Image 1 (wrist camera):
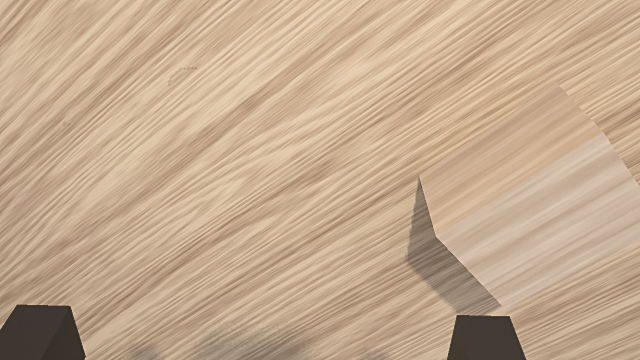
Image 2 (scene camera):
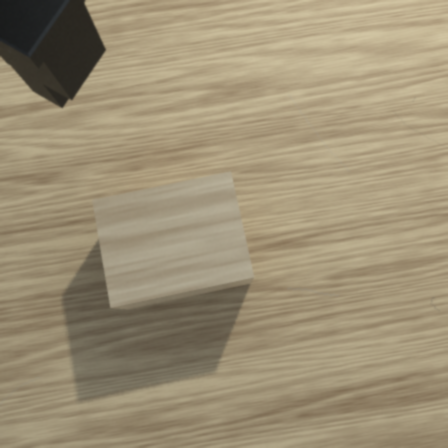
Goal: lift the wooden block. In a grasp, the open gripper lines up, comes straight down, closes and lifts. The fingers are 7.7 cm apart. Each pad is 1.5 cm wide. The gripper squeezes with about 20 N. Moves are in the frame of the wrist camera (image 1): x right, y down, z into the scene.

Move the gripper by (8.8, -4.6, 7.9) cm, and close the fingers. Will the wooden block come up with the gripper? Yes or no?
No
